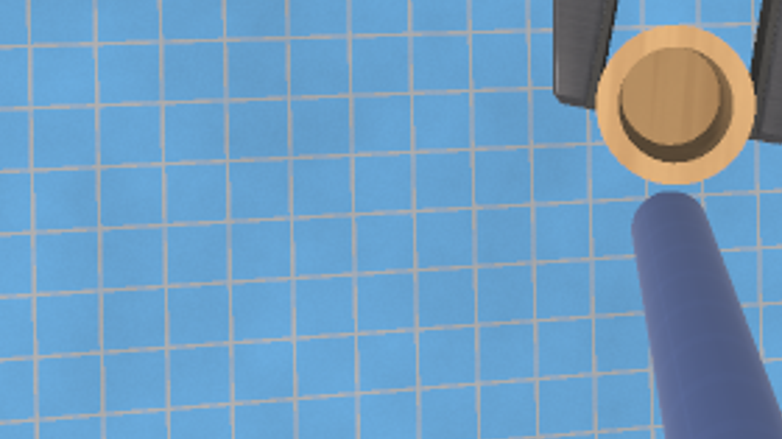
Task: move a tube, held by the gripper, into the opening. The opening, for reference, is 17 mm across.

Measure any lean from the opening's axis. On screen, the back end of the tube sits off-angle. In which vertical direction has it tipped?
Down
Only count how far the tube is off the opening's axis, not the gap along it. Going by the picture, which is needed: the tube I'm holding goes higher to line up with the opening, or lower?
higher
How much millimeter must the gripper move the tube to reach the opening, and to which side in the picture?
1 mm to the right
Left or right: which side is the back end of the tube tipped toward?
Right
